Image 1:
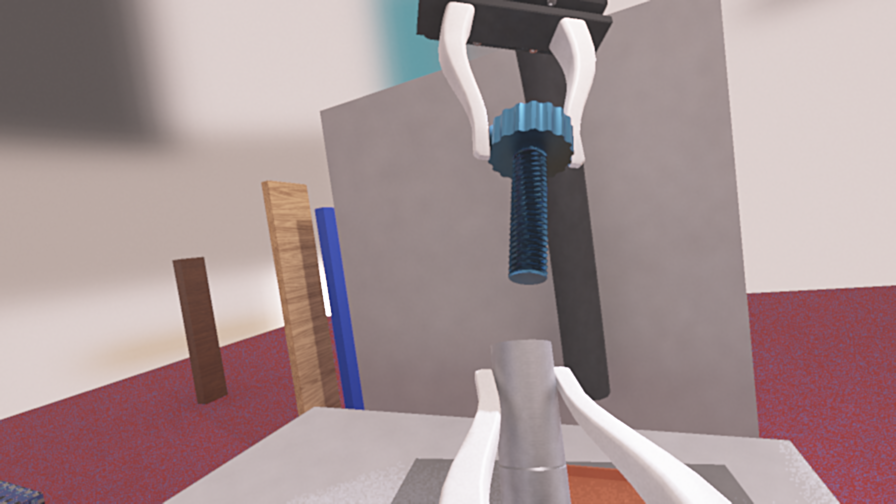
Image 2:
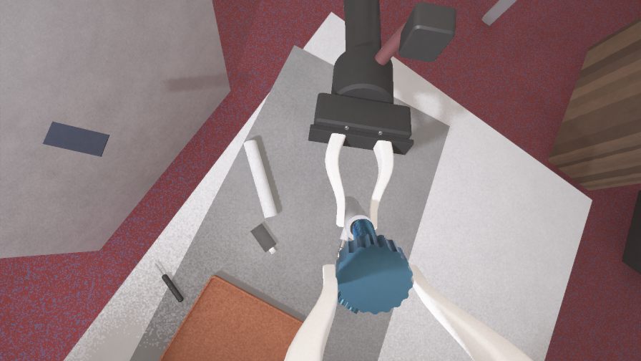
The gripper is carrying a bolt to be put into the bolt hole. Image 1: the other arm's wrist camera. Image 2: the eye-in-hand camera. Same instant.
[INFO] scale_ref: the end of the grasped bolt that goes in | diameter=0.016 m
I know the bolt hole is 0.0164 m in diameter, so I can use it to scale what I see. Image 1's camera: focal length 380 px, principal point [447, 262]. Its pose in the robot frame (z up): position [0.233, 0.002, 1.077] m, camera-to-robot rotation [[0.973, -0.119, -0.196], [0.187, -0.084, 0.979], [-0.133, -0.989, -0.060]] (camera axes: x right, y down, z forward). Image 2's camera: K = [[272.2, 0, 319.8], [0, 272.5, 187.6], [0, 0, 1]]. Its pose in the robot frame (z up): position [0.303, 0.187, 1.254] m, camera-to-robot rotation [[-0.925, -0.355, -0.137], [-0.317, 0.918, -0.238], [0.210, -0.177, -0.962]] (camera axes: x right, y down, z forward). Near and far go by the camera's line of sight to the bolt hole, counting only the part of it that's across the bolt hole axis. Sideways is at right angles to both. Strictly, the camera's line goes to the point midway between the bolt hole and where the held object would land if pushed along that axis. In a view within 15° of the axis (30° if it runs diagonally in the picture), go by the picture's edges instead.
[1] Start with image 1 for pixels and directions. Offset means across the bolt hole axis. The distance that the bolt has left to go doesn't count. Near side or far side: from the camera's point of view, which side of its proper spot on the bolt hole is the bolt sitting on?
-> Near side
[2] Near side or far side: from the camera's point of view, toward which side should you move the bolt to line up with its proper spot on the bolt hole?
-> Far side
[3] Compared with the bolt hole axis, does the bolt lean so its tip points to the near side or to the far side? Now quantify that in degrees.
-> near side, 3 degrees
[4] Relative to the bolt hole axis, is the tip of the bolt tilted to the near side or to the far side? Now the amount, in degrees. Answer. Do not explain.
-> near side, 3 degrees
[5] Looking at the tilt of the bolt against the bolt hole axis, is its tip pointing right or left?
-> left
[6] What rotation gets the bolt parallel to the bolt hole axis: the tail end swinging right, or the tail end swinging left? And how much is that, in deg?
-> left, 7 degrees
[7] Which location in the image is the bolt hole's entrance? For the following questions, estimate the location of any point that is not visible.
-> [520, 344]
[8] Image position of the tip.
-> [527, 279]
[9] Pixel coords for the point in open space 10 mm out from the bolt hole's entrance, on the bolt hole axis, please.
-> [518, 319]
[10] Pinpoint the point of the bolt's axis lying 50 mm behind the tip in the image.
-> [529, 173]
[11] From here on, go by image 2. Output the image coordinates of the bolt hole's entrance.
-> [359, 228]
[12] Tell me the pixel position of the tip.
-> [363, 228]
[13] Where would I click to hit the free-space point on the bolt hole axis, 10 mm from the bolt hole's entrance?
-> [361, 232]
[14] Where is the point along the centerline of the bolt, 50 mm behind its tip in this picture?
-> [369, 259]
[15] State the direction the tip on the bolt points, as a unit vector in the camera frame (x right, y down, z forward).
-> [0.08, -0.22, 0.97]
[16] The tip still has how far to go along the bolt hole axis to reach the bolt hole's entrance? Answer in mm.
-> 24 mm
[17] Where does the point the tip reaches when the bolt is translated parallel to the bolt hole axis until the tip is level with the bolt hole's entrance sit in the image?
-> [357, 217]
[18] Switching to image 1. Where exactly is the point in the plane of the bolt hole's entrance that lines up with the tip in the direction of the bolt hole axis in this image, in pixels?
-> [534, 340]
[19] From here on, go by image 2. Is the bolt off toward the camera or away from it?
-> toward
